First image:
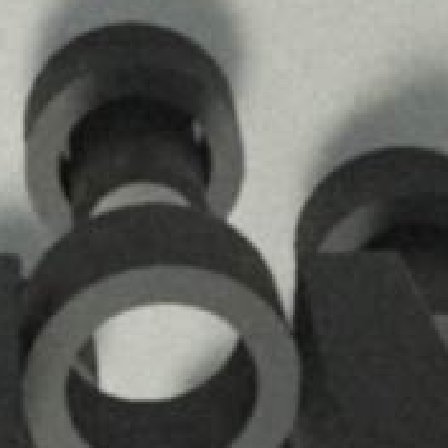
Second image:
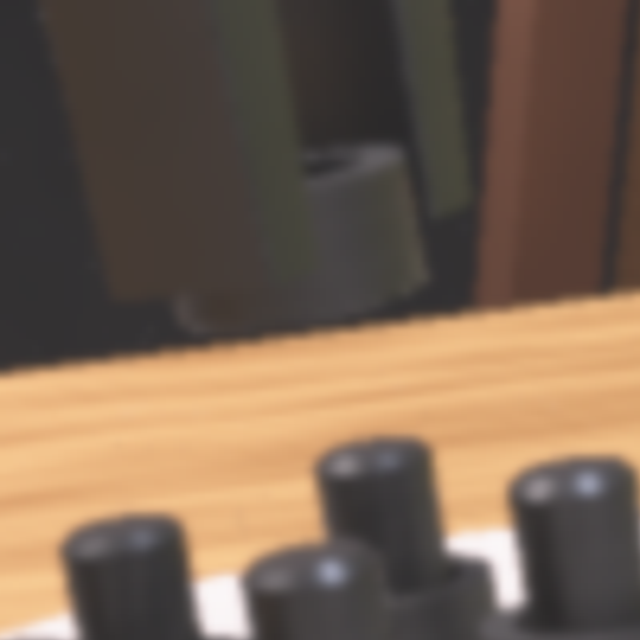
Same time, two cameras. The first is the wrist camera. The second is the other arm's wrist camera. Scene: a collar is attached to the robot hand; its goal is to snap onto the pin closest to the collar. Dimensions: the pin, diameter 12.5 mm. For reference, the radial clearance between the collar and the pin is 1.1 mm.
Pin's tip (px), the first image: (143, 234)
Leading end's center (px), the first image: (149, 320)
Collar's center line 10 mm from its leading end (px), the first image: (160, 384)
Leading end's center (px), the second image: (302, 302)
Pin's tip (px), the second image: (306, 554)
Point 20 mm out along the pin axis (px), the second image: (267, 328)
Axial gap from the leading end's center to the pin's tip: 22 mm
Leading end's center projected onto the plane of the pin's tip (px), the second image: (344, 551)
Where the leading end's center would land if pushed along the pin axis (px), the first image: (135, 200)

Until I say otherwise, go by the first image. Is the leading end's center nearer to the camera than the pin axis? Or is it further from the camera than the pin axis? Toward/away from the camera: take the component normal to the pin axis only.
Nearer

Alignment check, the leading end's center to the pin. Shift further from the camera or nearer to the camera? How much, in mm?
Further, 3 mm

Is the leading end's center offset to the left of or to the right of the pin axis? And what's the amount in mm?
0 mm

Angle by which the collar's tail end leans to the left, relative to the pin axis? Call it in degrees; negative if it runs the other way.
-2

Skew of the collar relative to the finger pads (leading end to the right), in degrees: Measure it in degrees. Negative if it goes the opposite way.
-2

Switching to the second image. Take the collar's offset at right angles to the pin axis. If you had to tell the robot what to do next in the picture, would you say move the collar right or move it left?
I'd say move it left.
